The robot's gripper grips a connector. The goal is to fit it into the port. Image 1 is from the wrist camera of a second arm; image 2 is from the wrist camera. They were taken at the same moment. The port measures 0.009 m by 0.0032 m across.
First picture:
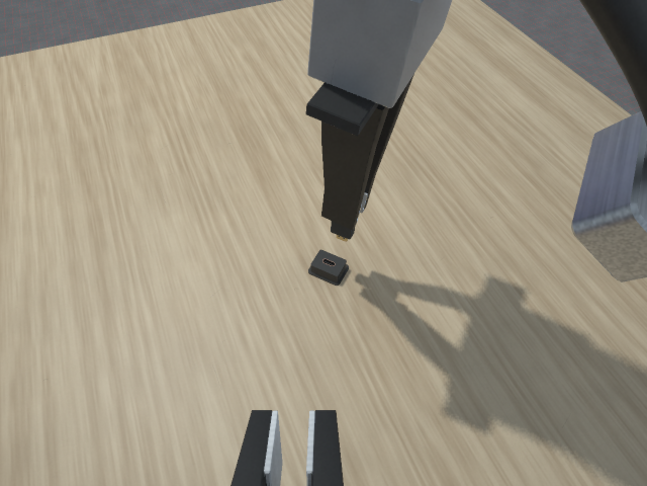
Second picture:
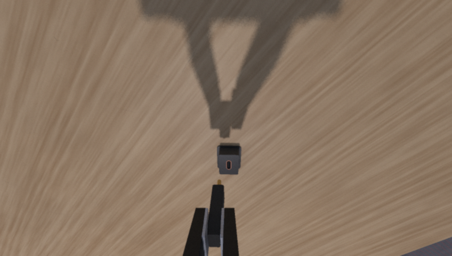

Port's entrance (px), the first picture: [328, 262]
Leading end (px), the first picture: [341, 238]
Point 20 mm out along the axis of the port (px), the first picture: [329, 245]
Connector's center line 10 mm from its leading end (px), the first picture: [342, 229]
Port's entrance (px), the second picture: [228, 165]
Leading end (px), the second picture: [219, 183]
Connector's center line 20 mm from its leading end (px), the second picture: [217, 208]
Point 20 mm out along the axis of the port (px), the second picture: [228, 184]
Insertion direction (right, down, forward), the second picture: [0.02, -0.57, 0.82]
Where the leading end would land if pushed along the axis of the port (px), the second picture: [221, 158]
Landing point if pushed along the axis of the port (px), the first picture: [340, 260]
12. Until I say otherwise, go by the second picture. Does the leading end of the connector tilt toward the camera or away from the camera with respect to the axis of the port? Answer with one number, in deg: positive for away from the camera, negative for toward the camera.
1
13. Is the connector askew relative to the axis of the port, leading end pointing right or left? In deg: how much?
1 deg right
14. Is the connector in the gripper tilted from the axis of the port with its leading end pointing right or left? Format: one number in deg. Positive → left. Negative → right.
-1
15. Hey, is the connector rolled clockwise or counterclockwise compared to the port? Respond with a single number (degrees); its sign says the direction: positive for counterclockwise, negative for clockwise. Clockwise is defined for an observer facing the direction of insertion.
1
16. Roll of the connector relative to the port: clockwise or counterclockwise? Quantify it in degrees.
1 deg counterclockwise
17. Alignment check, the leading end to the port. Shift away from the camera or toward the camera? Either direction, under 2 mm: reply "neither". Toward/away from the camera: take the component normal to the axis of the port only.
Away
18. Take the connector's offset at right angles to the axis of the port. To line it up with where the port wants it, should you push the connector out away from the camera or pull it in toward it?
Push out
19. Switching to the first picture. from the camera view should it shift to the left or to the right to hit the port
to the left
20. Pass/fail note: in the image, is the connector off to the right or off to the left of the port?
Off to the right
